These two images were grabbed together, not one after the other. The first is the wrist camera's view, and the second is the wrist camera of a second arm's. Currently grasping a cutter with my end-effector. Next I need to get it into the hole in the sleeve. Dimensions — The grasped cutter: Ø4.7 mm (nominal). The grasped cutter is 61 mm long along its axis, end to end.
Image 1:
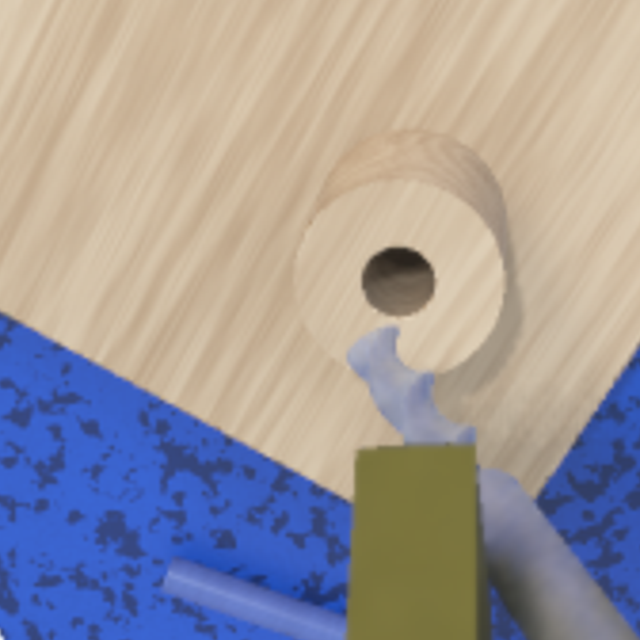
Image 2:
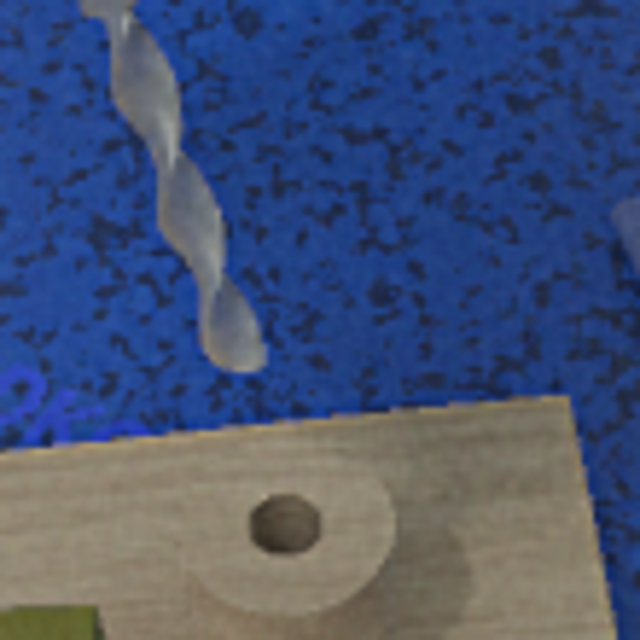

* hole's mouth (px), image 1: (398, 282)
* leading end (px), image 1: (372, 344)
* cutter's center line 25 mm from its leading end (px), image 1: (450, 455)
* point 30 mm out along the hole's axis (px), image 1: (373, 409)
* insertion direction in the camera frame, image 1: [0.11, -0.42, 0.90]
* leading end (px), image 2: (239, 362)
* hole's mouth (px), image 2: (285, 524)
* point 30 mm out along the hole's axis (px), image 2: (267, 297)
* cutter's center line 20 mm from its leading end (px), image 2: (167, 156)
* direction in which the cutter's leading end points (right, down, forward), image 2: [0.24, 0.67, 0.70]
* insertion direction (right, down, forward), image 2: [0.04, 0.53, 0.85]
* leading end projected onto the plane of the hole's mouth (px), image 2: (257, 545)
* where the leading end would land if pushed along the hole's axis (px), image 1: (394, 248)

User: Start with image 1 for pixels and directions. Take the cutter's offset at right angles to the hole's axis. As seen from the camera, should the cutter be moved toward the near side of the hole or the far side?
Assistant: far

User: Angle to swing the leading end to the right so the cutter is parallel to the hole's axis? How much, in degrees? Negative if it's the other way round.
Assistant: 15

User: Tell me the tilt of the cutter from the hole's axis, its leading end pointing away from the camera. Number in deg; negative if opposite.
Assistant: 7

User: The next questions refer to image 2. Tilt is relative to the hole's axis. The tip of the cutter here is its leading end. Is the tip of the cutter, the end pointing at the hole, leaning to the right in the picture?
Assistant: Yes
